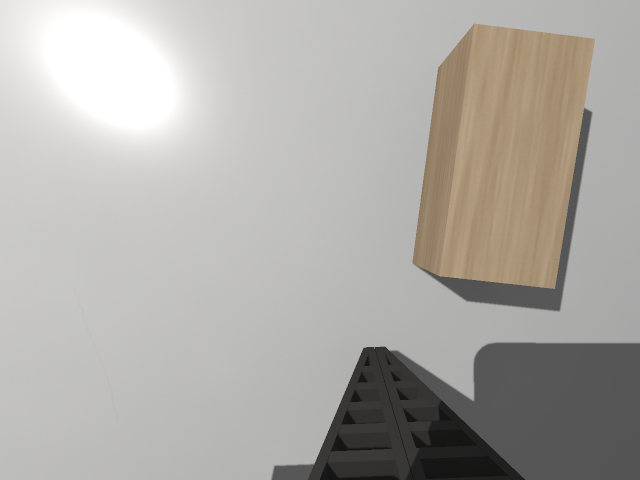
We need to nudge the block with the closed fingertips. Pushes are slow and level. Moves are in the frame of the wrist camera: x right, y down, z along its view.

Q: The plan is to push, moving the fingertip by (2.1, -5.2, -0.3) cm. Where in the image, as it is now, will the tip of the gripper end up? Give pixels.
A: (446, 194)

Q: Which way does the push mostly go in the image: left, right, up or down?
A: up

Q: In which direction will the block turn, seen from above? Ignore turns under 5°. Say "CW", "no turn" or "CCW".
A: CW
